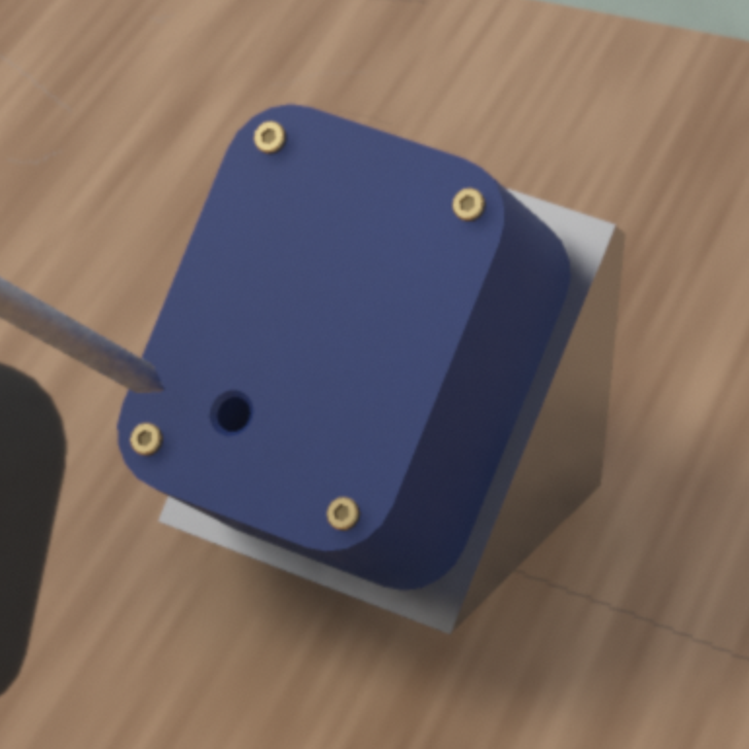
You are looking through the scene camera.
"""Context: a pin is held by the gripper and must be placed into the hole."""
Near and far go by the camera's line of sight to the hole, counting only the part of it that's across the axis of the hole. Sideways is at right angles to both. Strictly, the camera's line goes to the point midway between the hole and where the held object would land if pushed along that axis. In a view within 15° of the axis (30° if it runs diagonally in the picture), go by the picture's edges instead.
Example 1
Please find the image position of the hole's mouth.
(231, 413)

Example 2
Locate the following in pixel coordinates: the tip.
(162, 389)

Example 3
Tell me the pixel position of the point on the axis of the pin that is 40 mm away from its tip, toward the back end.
(13, 304)

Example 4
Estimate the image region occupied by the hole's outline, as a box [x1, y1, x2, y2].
[214, 395, 248, 430]

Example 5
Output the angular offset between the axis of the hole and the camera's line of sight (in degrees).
26.3°

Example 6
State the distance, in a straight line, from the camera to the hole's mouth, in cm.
47.9 cm

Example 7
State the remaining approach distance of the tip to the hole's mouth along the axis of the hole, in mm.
20.2 mm

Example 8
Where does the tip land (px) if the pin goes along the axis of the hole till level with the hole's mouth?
(226, 425)

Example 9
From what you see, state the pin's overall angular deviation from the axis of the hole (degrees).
1.1°
